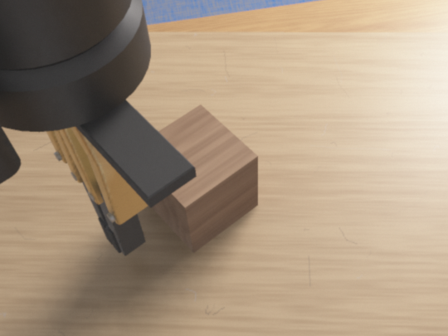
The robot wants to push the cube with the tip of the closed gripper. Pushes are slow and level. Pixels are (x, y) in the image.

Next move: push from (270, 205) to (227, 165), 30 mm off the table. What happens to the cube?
It slides, and turns counterclockwise by about 25° (seen from above).
